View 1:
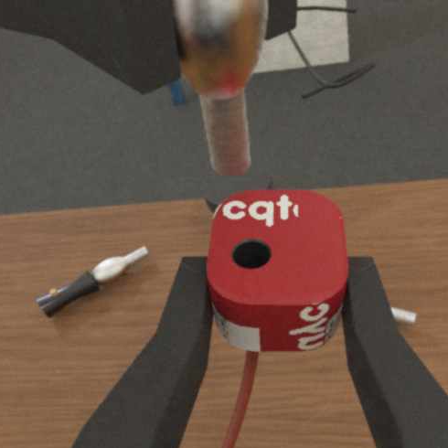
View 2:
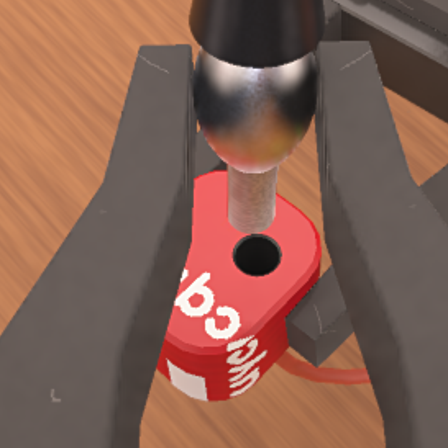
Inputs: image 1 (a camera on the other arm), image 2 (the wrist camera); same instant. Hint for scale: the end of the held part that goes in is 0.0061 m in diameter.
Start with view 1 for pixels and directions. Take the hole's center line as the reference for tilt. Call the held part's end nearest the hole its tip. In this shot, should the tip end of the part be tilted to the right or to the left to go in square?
It should be tilted to the left.

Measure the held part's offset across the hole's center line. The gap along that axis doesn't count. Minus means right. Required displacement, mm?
-2 mm

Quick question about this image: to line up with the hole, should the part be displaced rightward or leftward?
It should be displaced rightward.

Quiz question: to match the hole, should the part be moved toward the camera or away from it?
Toward it

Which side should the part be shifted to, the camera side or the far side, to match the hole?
The camera side, 4 mm.
